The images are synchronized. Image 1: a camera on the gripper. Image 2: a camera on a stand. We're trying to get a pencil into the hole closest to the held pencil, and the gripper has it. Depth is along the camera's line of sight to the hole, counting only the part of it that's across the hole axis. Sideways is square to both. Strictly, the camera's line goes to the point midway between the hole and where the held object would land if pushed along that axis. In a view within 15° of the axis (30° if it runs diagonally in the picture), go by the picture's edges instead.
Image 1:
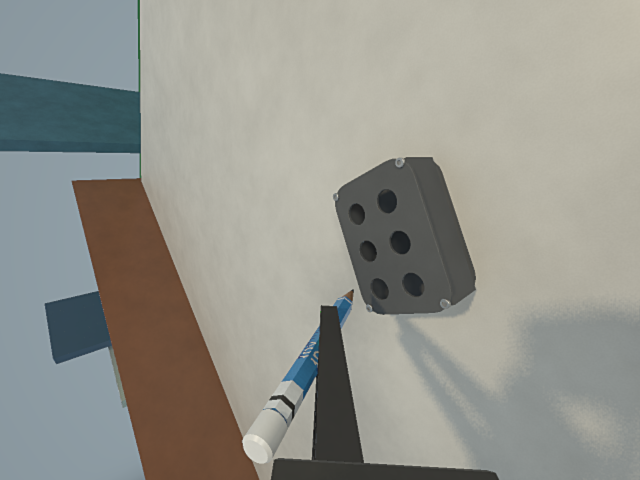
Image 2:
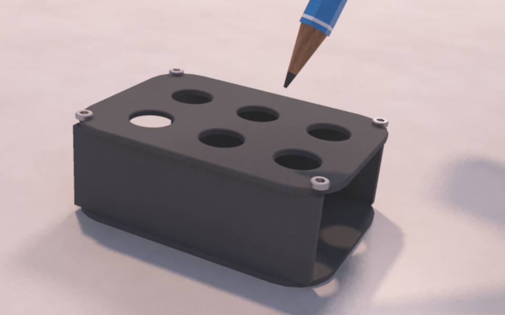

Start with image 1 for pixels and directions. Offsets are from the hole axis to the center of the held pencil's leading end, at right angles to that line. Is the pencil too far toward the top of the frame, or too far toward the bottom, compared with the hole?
Too far toward the top

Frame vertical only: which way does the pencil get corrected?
Toward the bottom

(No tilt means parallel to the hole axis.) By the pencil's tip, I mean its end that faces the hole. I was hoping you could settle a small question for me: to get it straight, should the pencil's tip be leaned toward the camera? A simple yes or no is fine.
Yes

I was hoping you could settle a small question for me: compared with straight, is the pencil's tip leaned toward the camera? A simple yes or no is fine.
No

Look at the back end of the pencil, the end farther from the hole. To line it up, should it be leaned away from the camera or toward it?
Away

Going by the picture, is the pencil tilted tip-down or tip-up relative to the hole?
tip-up

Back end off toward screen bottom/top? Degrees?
Toward screen bottom, 17°
